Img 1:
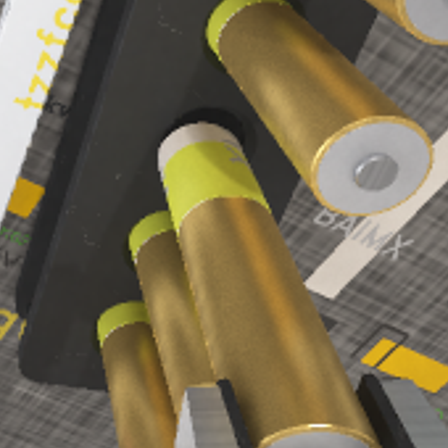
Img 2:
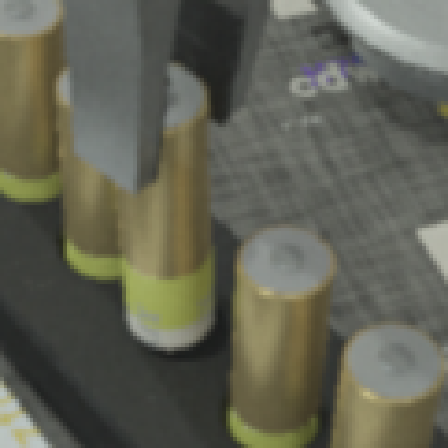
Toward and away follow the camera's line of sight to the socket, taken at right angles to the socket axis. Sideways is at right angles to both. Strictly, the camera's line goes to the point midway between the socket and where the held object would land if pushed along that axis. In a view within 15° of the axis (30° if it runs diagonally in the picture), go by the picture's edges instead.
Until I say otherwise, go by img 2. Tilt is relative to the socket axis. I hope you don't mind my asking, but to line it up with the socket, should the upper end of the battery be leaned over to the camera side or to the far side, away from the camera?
Far side
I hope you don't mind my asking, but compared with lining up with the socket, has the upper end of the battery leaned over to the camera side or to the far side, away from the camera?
Camera side
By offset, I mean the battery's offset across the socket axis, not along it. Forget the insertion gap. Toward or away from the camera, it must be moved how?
Away from the camera
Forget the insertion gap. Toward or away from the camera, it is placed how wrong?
Too much toward the camera
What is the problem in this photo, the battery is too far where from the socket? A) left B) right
A
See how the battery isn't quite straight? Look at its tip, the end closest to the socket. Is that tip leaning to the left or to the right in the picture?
Right
